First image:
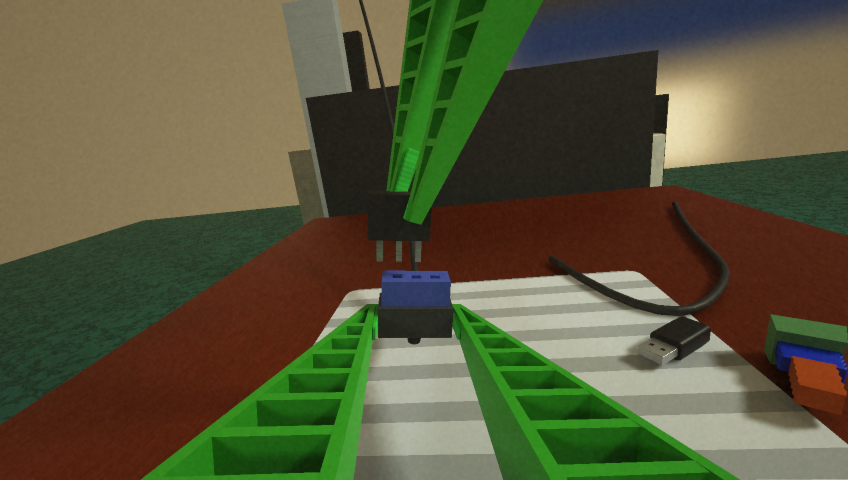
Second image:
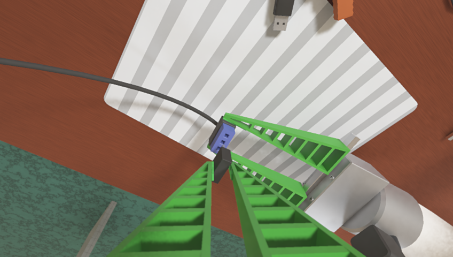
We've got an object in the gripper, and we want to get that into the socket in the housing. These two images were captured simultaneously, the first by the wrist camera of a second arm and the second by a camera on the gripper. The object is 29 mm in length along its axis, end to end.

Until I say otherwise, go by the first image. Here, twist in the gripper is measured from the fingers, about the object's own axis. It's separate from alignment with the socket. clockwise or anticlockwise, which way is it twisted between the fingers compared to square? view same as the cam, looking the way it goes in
clockwise

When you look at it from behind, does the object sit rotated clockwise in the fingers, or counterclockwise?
clockwise

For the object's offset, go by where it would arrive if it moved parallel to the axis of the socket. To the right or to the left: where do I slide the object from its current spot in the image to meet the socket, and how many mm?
To the right, 7.3 mm

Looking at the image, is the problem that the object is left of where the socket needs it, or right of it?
It's left of it.

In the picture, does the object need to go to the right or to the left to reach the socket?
It needs to go to the right.
